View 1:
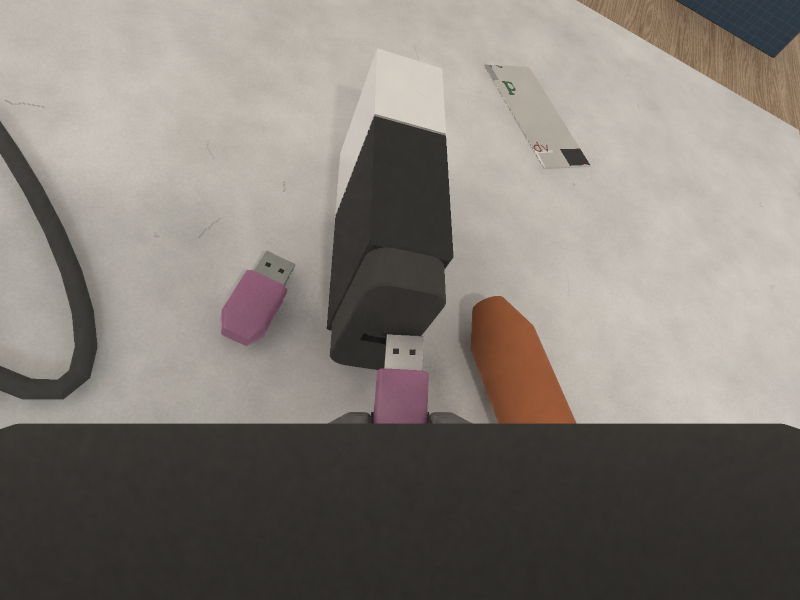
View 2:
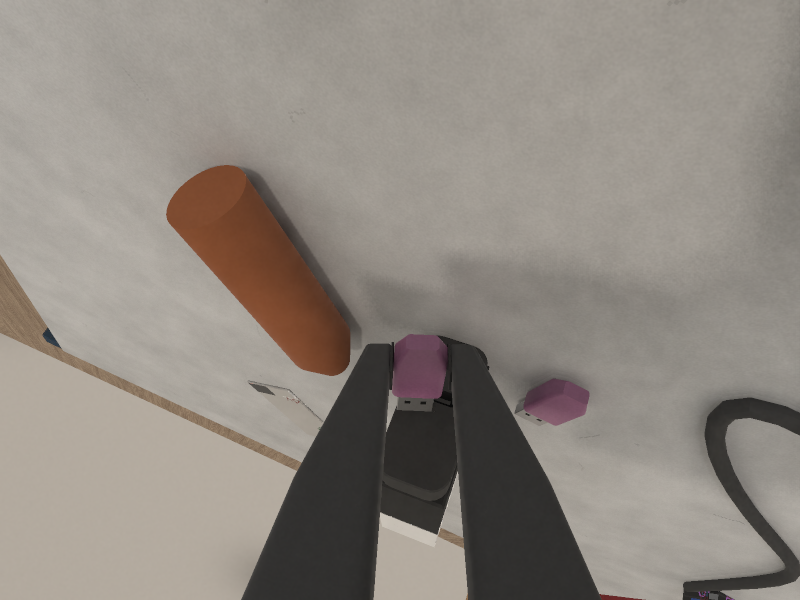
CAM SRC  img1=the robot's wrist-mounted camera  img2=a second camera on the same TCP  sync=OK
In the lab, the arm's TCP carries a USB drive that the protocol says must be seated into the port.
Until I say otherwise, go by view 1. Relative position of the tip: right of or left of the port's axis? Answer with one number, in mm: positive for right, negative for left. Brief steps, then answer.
Tip at (405, 337), port at (380, 339)
Gap along the axis ≈ 1.2 mm
Pushed straight in, it lands at (405, 333)
Its miss has a component of 25.2 px right
Scale that way ≈ 3.05 px/mm
Offset = 25.2 / 3.05 = 8.3 mm
So: 8.3
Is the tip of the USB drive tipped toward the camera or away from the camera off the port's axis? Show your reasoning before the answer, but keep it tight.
If it were straight, the USB drive would be seen about 61° from end-on
It's seen about 71° from end-on
Its rear end leans 71 - 61 = 10° away from the camera, so its tip points toward the camera
So: Toward
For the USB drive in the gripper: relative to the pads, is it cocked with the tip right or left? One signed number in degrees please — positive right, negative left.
4
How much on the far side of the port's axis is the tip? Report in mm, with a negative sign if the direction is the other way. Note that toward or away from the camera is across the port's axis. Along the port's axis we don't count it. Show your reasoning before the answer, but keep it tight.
View 1: tip at (405, 337), port at (380, 339)
View 2: tip at (414, 405), port at (438, 395)
Let g be the gap along the axis, d the offset away from view 1's camera, and s the offset to the right in view 1
s ≈ 8.2 mm
In view 1 it looks -1.0 mm out along the axis: 0.88 g + 0.47 d - 0.01 s = -1.0
In view 2 it looks -4.2 mm out along the axis: 0.36 g + 0.93 d - 0.09 s = -4.2
Solving: g = 1.2 mm, d = -4.2 mm
So: -4.2
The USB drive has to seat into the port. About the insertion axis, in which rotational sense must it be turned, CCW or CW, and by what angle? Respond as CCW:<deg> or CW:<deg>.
CW:19
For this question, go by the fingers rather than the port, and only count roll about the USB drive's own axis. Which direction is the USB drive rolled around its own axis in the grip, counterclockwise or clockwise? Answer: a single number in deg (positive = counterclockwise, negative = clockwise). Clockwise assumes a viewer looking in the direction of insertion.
0
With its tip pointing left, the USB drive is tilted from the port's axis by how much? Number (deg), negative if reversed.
-3
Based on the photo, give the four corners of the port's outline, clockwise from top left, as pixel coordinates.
(363, 333), (400, 339), (395, 345), (359, 340)
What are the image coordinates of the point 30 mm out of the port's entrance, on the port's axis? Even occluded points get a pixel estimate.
(378, 427)
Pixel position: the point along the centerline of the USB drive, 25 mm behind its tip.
(400, 414)
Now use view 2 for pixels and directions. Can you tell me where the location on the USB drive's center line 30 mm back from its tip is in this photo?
(421, 355)
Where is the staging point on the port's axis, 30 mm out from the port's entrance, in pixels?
(442, 359)
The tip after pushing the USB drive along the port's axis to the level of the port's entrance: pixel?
(414, 406)
